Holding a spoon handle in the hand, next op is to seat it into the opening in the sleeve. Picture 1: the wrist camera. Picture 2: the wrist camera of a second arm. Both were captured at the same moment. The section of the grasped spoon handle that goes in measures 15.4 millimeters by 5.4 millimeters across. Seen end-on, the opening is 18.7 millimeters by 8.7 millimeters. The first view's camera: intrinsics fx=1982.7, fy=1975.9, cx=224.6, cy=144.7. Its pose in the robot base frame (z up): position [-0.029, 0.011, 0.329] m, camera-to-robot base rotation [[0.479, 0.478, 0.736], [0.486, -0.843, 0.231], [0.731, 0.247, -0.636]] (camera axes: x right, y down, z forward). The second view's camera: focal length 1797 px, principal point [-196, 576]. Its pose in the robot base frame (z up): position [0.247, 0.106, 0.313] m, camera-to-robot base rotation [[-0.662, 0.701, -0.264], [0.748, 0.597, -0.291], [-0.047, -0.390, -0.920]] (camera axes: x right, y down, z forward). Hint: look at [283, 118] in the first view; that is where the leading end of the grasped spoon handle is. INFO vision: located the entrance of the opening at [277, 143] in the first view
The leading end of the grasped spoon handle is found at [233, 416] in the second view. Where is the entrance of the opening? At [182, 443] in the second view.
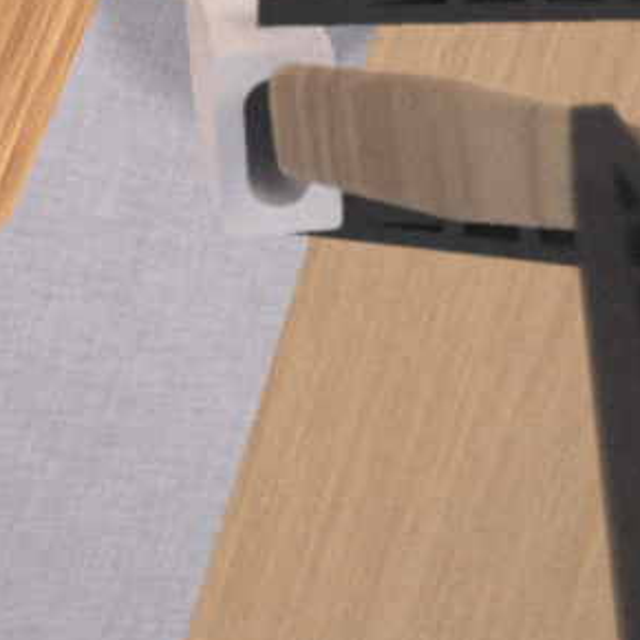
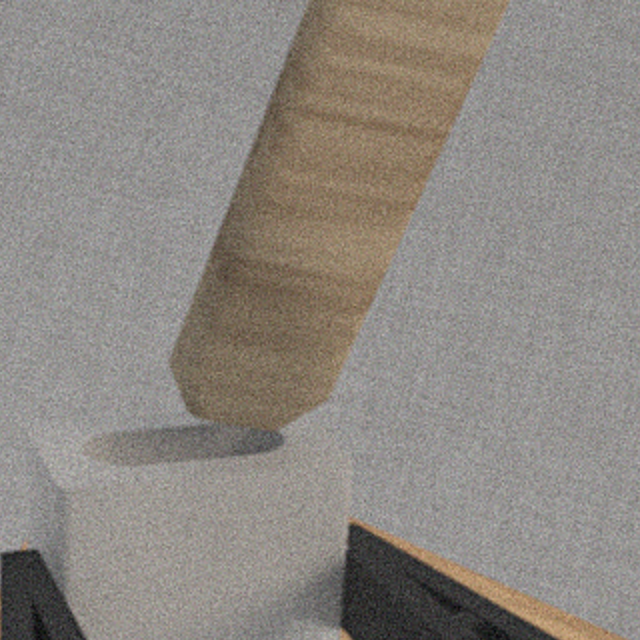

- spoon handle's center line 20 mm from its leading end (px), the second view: [316, 219]
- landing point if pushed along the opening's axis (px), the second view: [232, 441]
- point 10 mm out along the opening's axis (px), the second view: [185, 339]
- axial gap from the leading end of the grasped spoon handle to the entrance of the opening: 2.5 mm
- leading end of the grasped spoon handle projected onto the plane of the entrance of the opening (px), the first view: [281, 112]
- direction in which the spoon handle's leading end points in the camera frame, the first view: [-0.28, -0.07, 0.96]
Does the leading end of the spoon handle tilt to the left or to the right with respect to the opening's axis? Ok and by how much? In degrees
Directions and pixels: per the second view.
18° left
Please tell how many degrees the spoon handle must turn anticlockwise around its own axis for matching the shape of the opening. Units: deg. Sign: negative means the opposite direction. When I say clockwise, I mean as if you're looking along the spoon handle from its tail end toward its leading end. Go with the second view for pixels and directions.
0
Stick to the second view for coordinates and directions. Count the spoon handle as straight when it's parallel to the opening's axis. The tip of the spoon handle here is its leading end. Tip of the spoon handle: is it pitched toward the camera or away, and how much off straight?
Away, 8°
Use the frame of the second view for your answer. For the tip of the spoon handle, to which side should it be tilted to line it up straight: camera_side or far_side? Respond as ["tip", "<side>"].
["tip", "camera_side"]
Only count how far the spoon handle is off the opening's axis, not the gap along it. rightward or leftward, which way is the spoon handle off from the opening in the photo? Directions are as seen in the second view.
rightward
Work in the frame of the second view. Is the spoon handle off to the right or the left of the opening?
It's off to the right.
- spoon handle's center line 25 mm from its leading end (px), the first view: [347, 129]
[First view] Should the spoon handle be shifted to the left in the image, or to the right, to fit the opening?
It should be shifted to the left.
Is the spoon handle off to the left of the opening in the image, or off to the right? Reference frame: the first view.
It's off to the right.
